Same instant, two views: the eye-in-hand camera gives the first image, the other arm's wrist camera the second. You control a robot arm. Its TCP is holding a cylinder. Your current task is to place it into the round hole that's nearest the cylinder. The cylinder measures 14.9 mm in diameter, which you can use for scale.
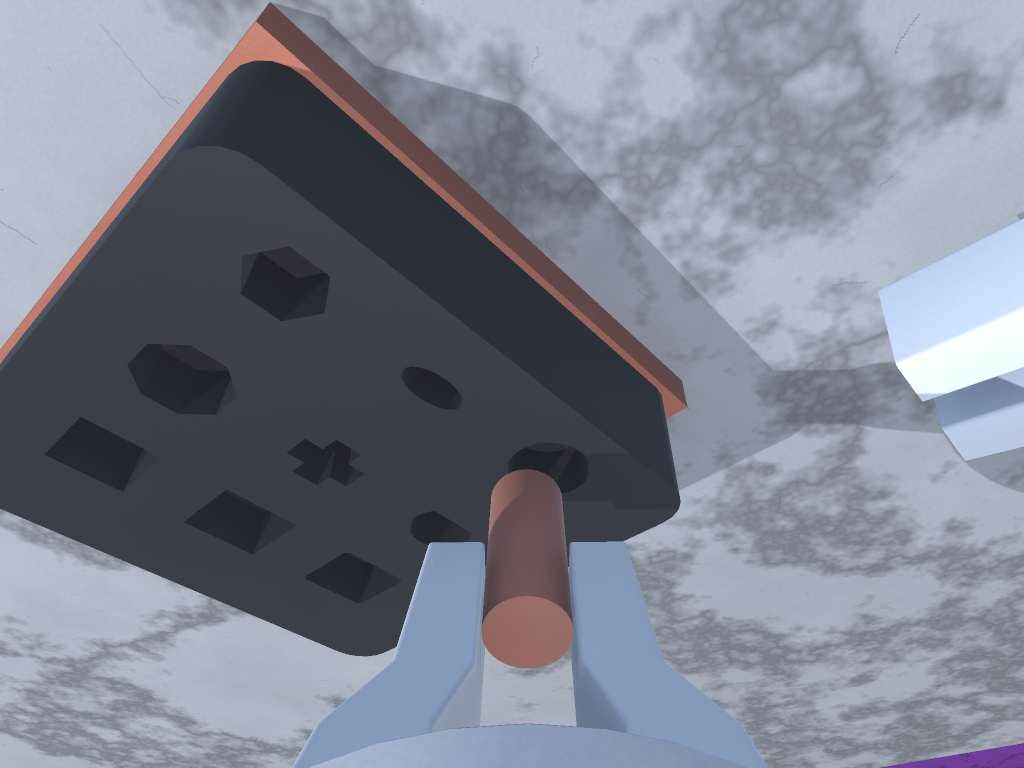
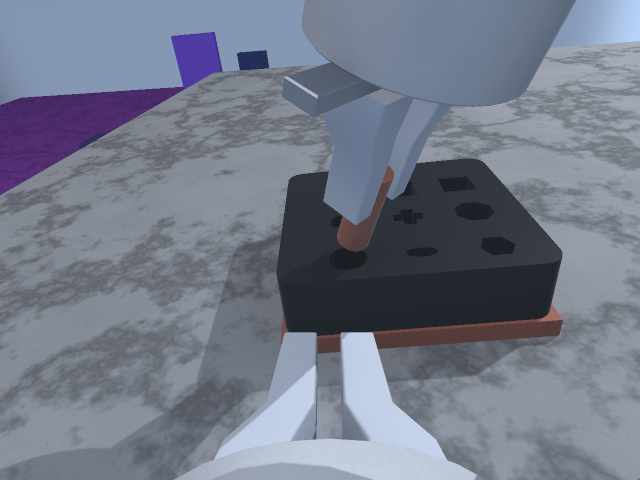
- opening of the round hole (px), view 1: (548, 470)
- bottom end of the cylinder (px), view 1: (526, 500)
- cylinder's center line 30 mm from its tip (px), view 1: (527, 593)
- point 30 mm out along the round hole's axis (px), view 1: (551, 595)
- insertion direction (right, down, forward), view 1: [0.02, -0.71, 0.71]
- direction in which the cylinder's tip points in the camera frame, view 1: [0.01, -0.40, 0.92]
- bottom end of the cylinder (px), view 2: (352, 239)
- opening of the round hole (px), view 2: (347, 258)
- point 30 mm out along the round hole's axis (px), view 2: (343, 200)
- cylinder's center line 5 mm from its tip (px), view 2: (355, 231)
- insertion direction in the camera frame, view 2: [0.10, 0.85, 0.52]
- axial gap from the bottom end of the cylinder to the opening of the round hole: 7.8 mm
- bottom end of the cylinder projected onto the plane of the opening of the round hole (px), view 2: (353, 253)
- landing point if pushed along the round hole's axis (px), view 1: (526, 471)
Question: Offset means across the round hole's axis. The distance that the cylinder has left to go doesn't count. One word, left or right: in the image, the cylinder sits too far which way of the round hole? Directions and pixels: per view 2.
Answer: right
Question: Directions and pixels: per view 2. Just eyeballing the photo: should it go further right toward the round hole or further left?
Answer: It should go further left.
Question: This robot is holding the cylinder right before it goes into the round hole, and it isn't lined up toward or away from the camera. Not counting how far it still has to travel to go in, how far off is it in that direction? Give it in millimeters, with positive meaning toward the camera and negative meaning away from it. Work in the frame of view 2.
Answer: -3.8 mm
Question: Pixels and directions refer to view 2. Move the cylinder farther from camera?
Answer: No
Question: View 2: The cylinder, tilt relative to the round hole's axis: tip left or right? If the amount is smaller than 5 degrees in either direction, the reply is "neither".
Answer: left
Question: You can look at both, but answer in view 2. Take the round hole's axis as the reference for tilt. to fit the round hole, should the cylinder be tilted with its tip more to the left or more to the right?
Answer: right
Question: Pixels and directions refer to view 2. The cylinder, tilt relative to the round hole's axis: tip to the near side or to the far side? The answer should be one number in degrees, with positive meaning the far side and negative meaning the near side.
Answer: 15
